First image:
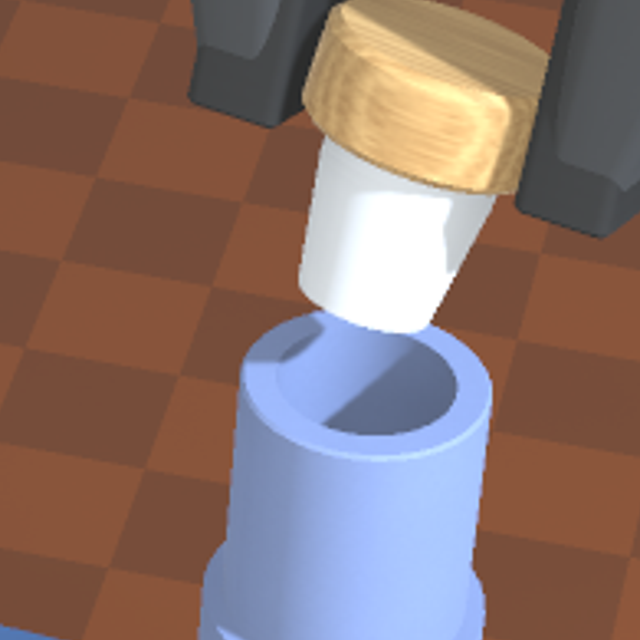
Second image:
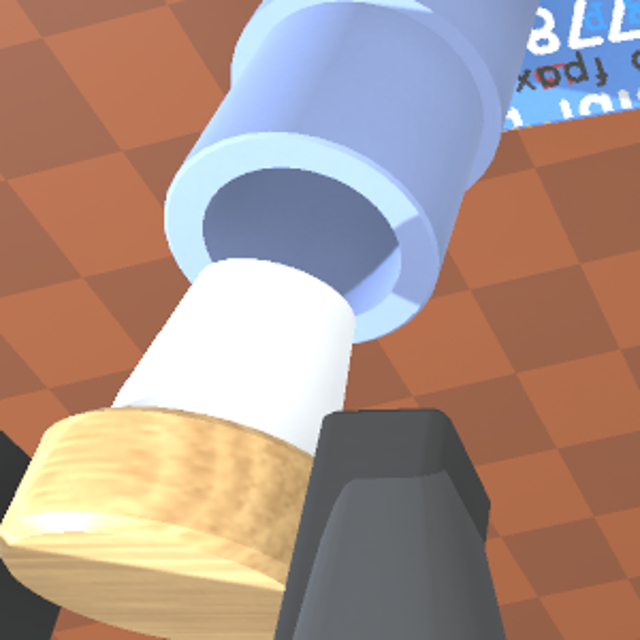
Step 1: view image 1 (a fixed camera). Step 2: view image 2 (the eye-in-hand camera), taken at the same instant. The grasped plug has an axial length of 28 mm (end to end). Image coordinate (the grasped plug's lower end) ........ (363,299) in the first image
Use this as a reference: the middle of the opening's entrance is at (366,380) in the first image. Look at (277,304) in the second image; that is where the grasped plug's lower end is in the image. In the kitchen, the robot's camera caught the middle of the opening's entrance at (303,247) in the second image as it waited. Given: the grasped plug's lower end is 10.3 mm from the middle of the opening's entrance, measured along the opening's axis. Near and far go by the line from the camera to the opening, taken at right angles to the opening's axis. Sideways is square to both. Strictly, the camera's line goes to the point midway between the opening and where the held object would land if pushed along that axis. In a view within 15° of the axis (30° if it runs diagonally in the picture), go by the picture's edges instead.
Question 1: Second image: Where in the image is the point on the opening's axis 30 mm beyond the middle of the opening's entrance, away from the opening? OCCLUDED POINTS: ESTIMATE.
(200,471)
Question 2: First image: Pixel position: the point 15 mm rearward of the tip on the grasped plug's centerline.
(412,162)
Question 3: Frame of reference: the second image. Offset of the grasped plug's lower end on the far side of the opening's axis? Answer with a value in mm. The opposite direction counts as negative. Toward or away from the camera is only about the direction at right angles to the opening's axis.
-1.3
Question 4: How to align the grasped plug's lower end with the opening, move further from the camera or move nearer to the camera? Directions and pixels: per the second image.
further
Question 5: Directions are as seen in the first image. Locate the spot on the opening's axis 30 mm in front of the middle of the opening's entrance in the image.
(393,127)
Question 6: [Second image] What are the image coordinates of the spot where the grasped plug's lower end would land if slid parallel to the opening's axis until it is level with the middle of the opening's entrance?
(308,237)
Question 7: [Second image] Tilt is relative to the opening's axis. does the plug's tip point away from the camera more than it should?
no
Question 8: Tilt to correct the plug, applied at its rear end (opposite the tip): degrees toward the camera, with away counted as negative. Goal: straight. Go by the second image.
18°
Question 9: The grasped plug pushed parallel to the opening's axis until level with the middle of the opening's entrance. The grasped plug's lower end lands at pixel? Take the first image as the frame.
(355,384)
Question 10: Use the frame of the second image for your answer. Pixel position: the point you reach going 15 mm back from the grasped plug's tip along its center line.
(220,452)
